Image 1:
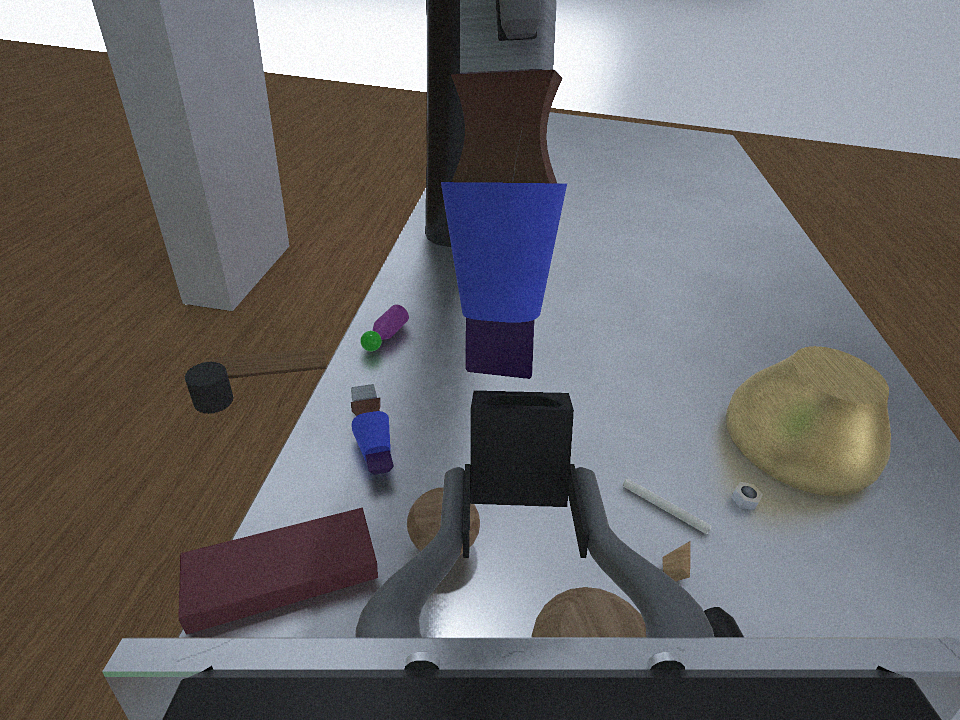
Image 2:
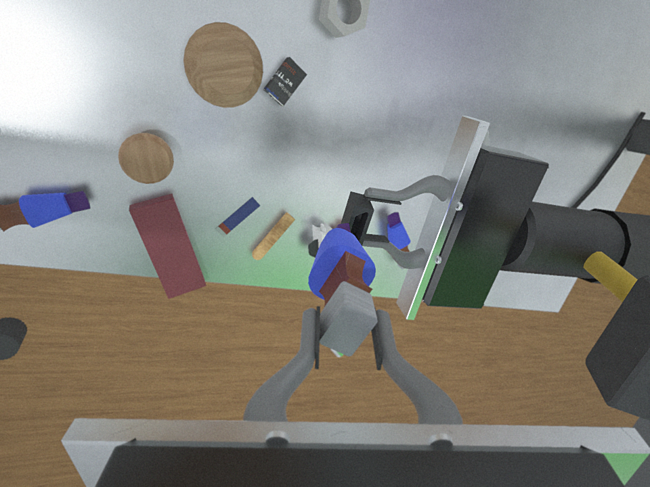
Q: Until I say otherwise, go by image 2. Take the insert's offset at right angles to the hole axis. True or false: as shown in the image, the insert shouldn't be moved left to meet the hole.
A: True
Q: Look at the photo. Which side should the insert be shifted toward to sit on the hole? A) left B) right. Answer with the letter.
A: B
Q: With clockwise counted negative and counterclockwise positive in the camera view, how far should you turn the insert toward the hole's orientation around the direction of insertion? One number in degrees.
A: +15°
